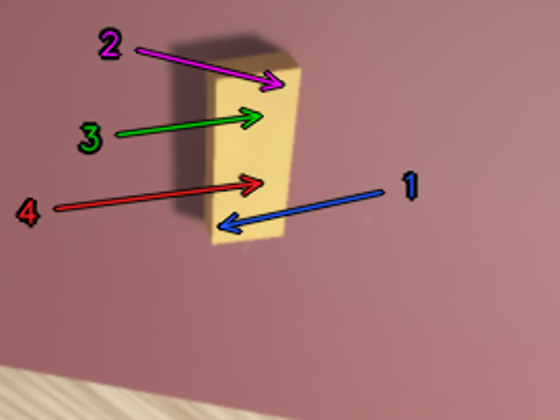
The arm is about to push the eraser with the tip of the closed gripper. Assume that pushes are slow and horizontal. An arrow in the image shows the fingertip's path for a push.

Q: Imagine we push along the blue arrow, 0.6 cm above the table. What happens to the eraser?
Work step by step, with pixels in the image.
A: The push goes from (381, 192) to (221, 226).
In the image, it goes mostly left.
The center of mass is at (247, 154).
The push's line passes below the center of mass.
Pushing left, below the center of mass, turns it clockwise.
Answer: It slides, and turns clockwise by about 40° (seen from above).
